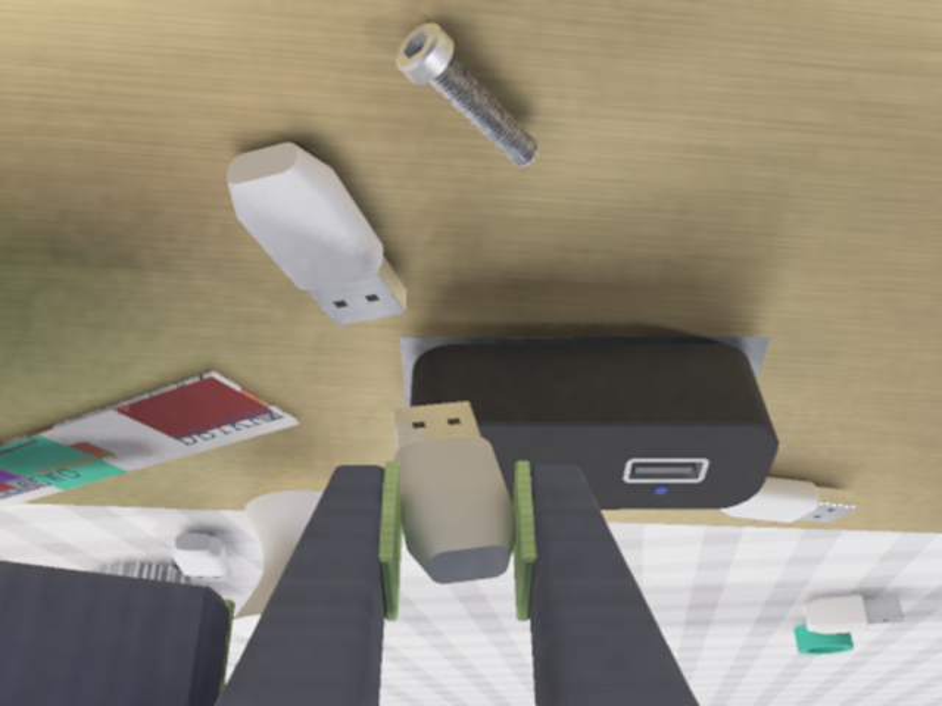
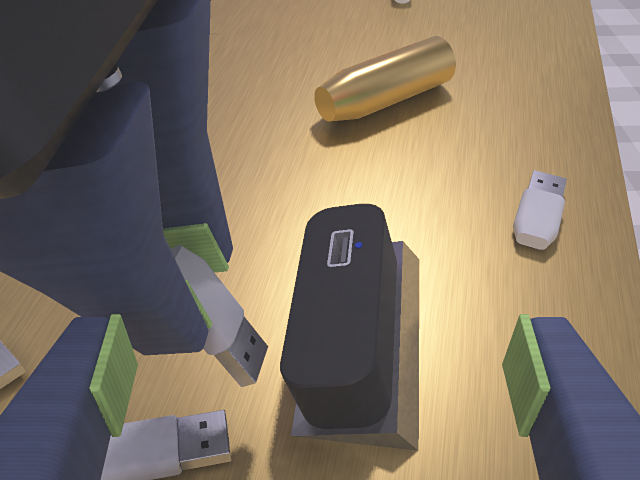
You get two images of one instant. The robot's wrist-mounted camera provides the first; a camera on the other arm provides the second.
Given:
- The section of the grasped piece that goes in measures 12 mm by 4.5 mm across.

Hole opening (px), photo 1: (665, 470)
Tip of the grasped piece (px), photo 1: (432, 416)
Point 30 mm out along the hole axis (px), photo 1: (702, 630)
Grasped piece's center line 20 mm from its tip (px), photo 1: (451, 492)
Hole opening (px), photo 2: (340, 247)
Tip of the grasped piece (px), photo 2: (255, 366)
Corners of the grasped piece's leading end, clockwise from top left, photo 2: (254, 350), (269, 346), (256, 383), (241, 388)
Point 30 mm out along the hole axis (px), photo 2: (311, 163)
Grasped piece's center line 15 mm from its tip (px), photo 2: (219, 323)
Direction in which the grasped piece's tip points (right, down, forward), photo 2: [0.50, 0.74, 0.44]
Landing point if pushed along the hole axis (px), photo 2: (258, 372)
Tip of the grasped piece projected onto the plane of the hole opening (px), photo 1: (432, 404)
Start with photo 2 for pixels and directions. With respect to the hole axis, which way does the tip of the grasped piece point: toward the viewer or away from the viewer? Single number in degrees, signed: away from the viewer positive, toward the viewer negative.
-15.5
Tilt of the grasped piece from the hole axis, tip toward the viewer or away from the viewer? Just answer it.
Toward
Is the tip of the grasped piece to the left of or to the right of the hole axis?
Left
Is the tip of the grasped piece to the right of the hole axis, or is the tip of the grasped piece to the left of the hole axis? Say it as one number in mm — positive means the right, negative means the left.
-32.4
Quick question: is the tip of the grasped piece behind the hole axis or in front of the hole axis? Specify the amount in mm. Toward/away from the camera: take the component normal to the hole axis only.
In front, 28.7 mm
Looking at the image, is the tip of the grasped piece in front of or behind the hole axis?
In front
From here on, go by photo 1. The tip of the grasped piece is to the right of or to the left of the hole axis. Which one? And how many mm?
Left, 37.0 mm
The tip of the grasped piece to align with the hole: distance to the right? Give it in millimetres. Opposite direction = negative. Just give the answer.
37.0
